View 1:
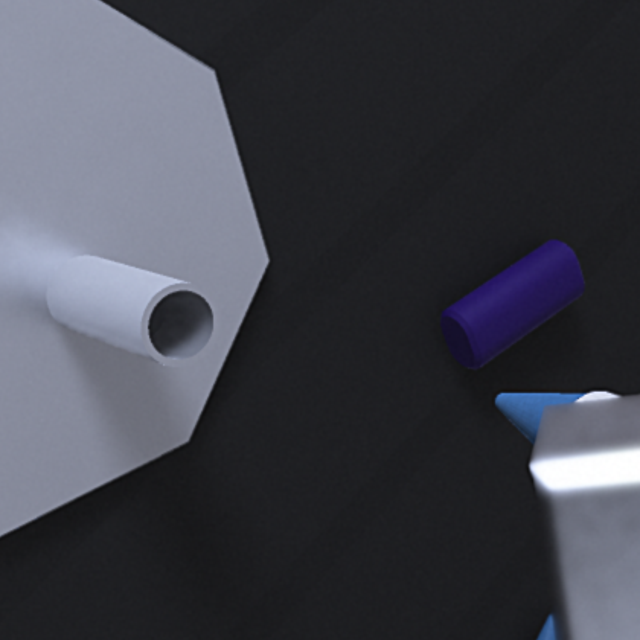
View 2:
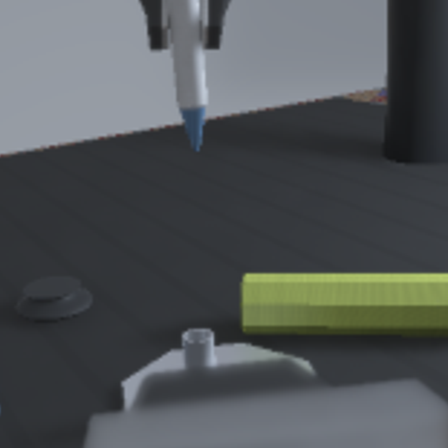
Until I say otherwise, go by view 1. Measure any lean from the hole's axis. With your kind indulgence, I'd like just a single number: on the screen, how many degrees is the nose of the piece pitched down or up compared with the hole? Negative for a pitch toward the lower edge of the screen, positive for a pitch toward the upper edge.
+4°

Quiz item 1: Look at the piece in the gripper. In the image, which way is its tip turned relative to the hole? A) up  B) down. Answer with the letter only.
A

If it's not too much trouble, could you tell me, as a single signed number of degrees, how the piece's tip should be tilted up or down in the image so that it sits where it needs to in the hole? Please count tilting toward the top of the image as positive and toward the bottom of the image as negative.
-4°

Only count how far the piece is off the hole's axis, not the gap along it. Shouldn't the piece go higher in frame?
No

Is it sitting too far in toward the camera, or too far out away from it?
Too far in toward the camera

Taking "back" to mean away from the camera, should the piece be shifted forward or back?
back
